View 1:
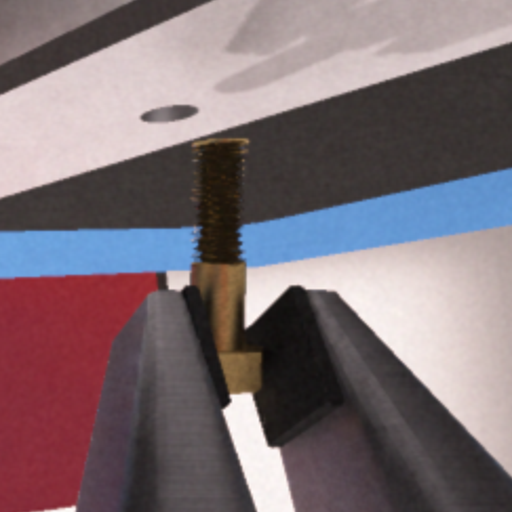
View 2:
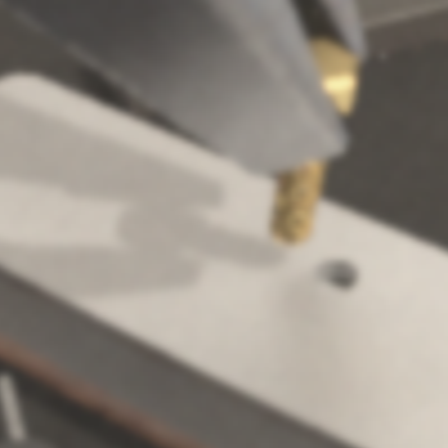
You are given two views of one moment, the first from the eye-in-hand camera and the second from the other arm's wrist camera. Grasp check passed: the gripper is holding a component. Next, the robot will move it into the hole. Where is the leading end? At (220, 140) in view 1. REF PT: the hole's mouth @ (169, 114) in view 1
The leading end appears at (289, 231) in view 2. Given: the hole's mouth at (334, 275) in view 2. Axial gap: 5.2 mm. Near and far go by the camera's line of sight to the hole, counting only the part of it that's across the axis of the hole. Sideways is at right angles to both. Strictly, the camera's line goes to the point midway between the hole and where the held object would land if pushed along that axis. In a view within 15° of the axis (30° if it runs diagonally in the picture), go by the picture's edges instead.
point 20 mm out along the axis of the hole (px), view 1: (177, 275)
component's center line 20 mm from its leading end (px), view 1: (217, 312)
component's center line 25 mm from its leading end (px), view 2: (315, 86)
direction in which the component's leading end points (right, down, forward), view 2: [-0.22, 0.77, 0.60]
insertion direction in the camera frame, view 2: [-0.01, 0.77, 0.64]
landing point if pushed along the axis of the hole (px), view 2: (293, 259)
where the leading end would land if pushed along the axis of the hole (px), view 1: (217, 96)
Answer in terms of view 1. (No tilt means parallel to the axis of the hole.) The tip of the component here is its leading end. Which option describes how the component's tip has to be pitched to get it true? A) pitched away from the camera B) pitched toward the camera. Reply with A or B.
A
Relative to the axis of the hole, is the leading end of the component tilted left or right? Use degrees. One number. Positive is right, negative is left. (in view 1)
3.4
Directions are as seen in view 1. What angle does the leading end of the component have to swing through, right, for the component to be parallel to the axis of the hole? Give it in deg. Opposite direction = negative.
-3.4
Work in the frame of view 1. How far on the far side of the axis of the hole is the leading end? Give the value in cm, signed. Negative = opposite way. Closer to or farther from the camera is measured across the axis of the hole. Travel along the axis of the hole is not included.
-0.42
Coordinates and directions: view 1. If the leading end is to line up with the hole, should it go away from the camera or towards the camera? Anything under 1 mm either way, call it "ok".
away
